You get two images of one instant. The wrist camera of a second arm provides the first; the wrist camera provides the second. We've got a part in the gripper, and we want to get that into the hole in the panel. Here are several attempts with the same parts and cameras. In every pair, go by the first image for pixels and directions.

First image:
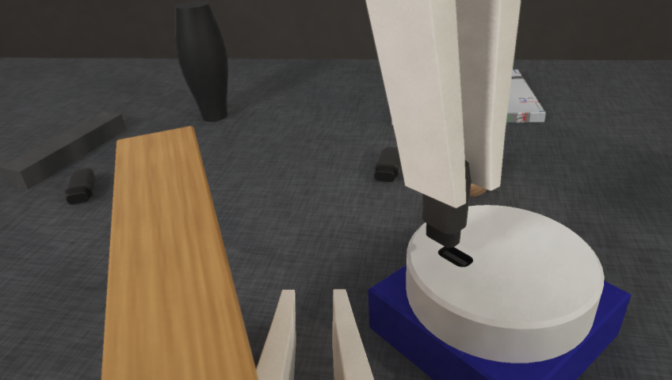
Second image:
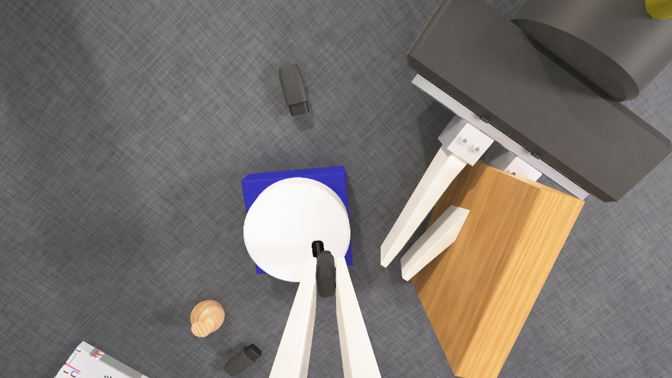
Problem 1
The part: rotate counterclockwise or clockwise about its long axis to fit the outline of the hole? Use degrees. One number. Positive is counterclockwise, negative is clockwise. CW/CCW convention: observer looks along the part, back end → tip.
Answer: -0.7

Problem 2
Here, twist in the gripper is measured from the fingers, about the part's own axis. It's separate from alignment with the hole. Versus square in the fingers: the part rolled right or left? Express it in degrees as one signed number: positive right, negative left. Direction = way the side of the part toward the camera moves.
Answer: 5.9

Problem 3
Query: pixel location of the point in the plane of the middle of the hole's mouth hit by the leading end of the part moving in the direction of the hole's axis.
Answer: (441, 259)

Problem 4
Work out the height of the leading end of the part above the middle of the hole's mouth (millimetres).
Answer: 9.3 mm

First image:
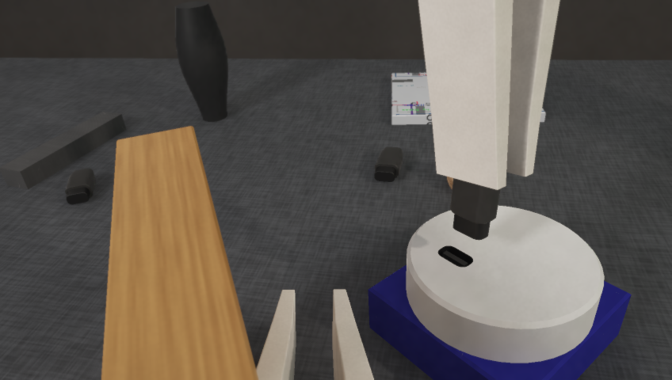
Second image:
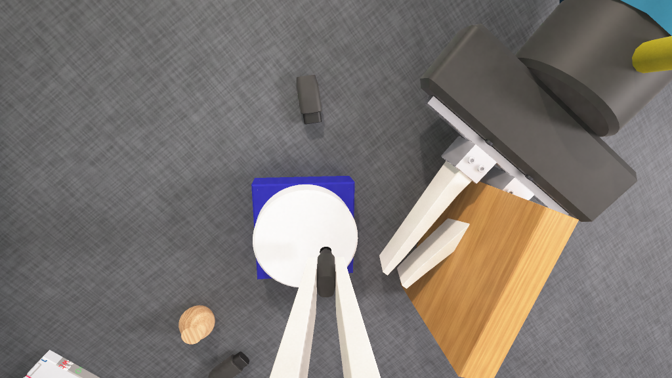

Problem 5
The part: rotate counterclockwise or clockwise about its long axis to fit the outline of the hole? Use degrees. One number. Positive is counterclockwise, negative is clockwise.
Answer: 0.0

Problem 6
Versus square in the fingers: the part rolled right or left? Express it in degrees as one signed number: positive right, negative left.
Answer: 0.0

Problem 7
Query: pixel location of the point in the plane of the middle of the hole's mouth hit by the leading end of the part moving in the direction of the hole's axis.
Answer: (467, 260)

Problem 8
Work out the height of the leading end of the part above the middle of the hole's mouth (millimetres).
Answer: 12.5 mm

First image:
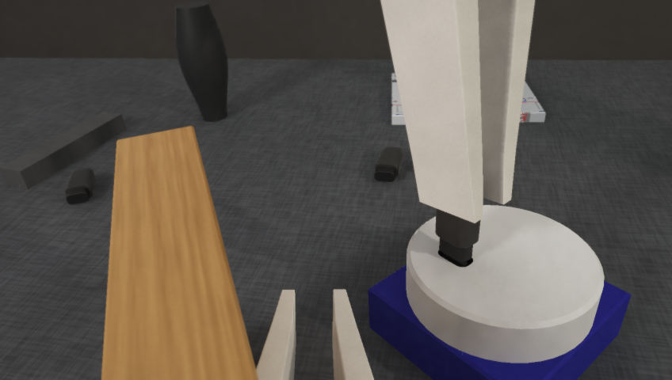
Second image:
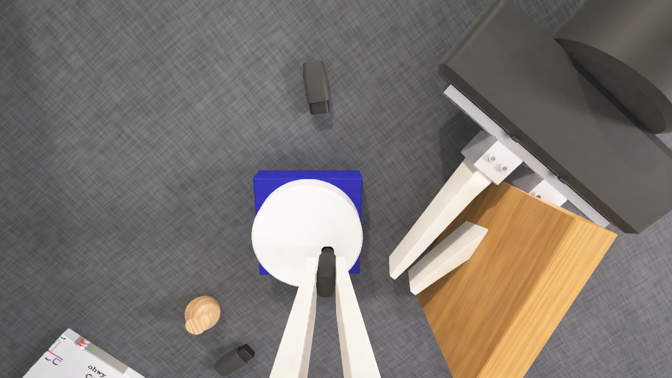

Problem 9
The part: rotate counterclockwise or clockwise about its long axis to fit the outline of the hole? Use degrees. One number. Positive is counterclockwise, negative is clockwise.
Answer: 2.6

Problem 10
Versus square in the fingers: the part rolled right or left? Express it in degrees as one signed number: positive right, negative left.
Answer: -2.6

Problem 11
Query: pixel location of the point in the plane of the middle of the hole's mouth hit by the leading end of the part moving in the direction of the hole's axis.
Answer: (455, 256)

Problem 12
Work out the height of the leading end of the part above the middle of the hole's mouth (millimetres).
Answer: 1.5 mm

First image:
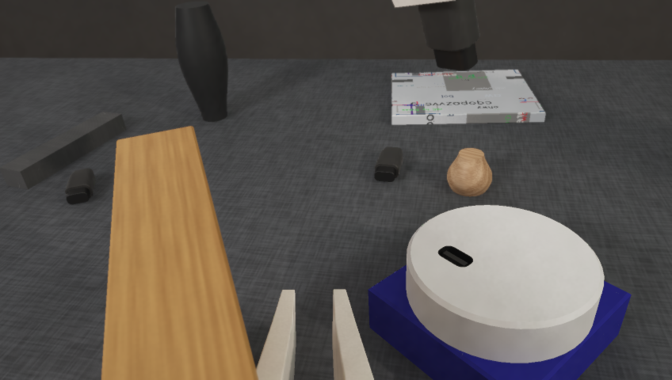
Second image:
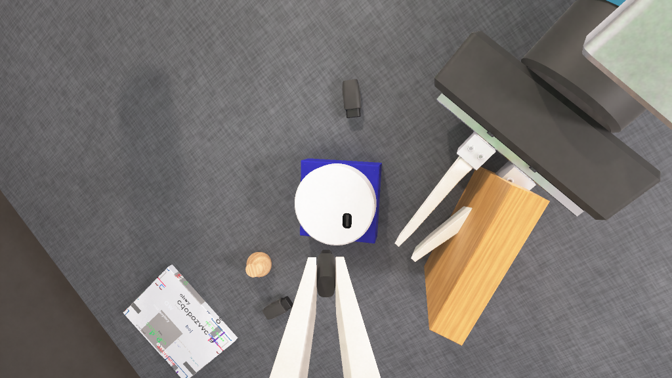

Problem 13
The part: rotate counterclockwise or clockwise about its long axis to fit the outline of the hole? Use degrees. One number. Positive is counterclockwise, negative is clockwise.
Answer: -1.1

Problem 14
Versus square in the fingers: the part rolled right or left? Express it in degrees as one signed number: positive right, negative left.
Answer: 0.0

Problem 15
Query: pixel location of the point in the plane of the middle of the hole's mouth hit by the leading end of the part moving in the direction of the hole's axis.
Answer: (444, 252)

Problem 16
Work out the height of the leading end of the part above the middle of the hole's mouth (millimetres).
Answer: 67.3 mm

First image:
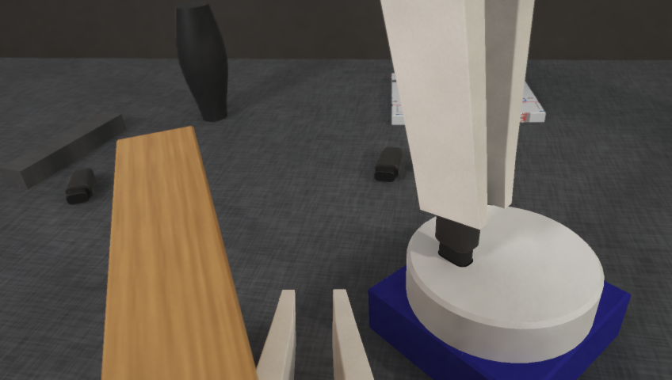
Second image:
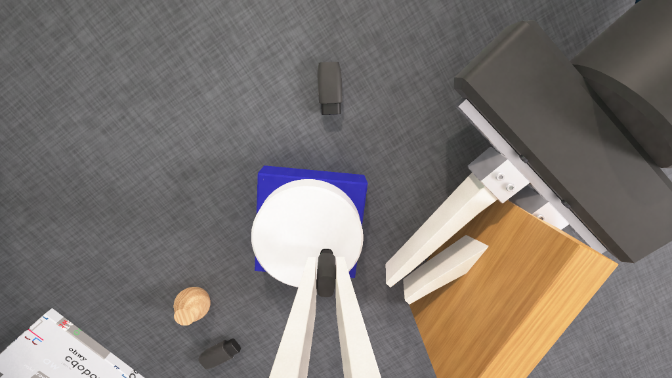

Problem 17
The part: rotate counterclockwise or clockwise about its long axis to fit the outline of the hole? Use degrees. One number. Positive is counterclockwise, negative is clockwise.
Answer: 0.0

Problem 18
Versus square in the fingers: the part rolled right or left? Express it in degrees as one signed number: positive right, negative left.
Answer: -5.4

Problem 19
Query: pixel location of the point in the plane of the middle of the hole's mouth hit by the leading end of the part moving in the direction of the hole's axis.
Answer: (455, 256)

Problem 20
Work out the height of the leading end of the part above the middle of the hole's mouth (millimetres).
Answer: 0.2 mm
